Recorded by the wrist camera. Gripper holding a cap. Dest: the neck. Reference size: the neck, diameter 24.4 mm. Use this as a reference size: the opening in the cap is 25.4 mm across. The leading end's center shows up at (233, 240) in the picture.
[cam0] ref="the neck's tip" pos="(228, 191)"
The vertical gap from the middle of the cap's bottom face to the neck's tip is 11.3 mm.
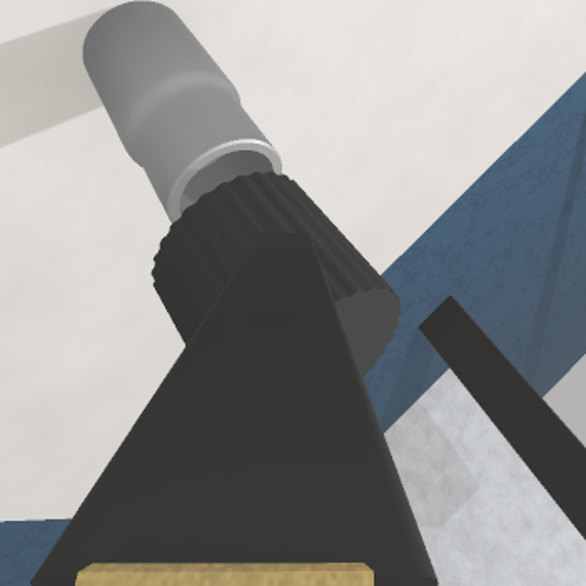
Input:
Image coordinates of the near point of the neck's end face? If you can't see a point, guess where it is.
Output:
(207, 155)
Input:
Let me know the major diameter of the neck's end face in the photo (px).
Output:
122
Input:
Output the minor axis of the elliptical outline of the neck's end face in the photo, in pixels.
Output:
77
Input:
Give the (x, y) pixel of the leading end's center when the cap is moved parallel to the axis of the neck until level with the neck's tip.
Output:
(208, 199)
